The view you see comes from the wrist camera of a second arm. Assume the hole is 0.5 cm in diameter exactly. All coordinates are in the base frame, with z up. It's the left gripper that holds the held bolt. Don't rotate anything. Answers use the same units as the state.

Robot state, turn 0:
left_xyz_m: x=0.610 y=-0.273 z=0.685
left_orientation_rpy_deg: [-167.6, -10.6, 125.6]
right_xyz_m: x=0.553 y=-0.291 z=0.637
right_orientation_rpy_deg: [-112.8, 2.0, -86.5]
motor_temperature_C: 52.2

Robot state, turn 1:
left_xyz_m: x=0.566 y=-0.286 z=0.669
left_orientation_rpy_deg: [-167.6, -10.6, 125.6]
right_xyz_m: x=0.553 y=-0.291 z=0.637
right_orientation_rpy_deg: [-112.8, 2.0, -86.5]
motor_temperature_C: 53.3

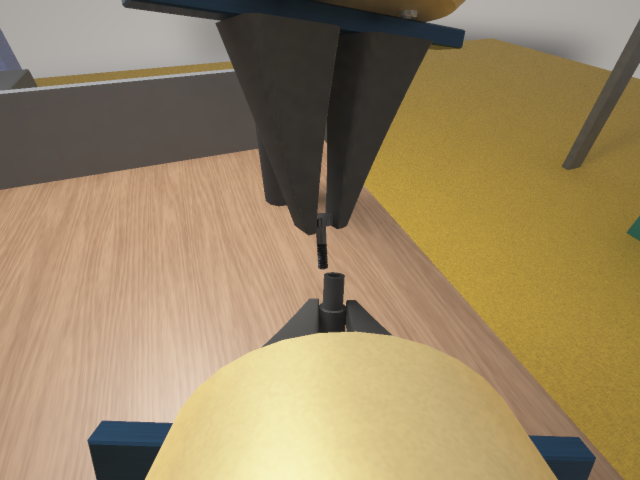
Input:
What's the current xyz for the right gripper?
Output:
x=0.553 y=-0.291 z=0.637

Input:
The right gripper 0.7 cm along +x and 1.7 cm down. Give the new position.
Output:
x=0.560 y=-0.291 z=0.620
